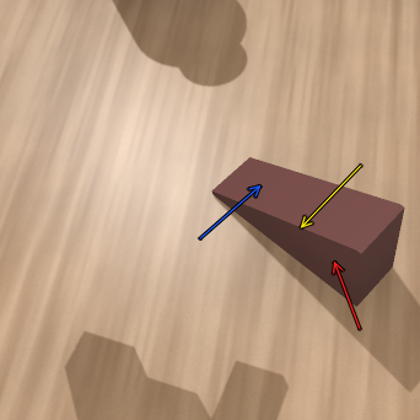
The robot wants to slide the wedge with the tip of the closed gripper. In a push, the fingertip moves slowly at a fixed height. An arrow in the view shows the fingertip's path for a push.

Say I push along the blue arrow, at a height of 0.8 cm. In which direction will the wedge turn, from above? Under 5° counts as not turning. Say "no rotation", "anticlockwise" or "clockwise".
clockwise
